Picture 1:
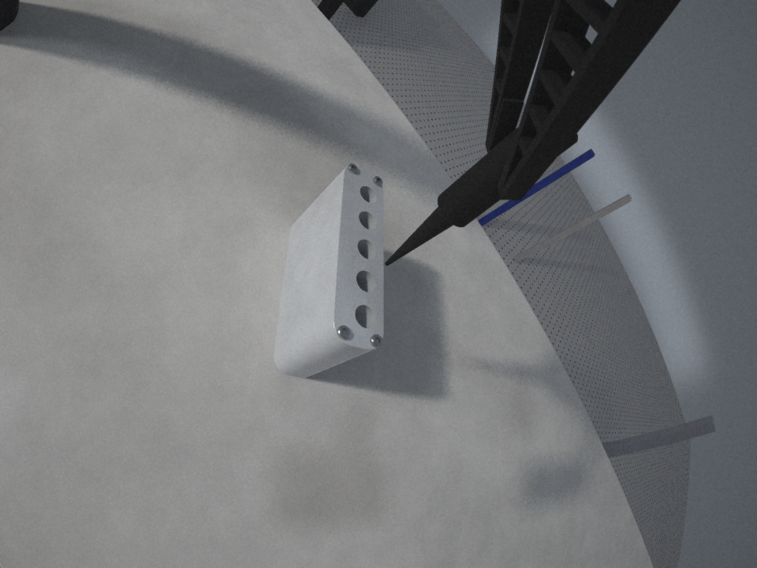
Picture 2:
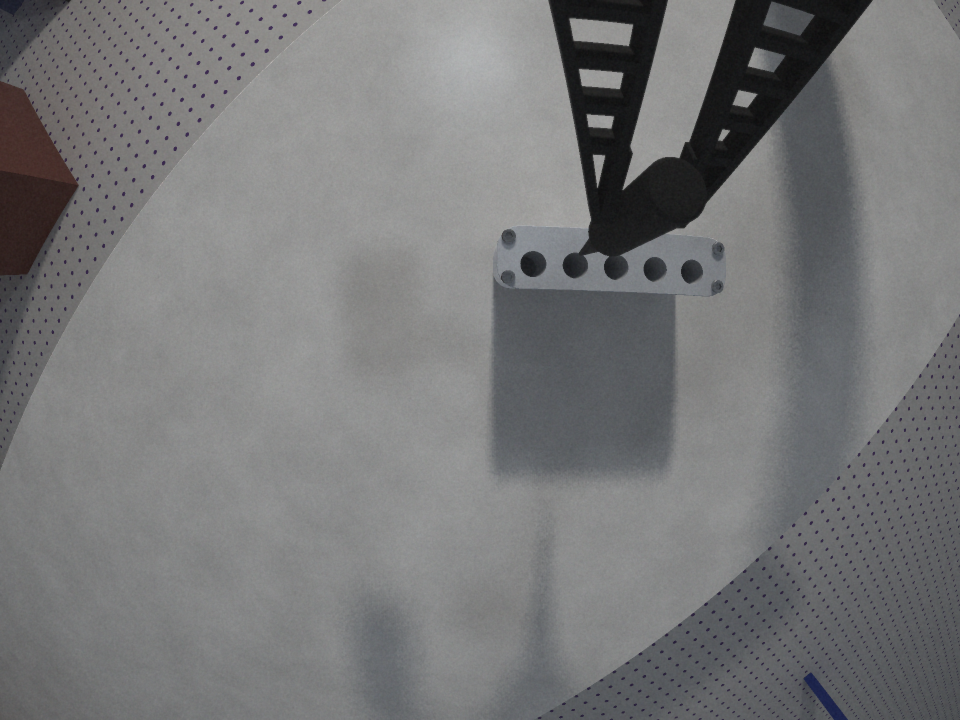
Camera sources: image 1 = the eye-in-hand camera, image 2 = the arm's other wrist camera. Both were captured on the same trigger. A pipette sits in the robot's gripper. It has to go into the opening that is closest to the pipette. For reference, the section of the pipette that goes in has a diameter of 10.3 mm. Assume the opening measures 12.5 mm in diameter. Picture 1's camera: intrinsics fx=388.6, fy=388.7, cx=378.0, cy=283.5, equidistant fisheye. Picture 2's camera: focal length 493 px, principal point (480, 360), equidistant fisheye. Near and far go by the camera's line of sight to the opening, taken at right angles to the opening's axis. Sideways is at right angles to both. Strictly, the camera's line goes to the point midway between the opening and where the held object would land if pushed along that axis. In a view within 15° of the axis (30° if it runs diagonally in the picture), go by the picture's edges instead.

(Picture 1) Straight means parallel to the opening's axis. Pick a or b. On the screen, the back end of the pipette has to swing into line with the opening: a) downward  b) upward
a

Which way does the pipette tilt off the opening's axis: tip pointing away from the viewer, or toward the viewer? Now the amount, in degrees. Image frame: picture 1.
away, 2.9°

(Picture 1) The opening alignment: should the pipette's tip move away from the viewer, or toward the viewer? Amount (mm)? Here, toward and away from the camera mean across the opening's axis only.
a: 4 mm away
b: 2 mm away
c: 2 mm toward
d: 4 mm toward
a

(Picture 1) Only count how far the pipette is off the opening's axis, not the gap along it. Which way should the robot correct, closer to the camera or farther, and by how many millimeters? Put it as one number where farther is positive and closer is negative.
+4 mm
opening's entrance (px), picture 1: (366, 281)
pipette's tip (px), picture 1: (386, 264)
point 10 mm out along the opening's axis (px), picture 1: (377, 273)
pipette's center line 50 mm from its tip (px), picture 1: (456, 207)
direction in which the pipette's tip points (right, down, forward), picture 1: [-0.53, 0.41, 0.74]
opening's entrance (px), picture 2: (575, 265)
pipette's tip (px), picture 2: (581, 253)
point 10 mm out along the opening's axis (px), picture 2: (579, 264)
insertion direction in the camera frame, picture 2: [0.00, -0.15, 0.99]
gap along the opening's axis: 23 mm
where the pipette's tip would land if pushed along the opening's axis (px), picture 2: (571, 256)
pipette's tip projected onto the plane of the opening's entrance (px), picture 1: (359, 282)
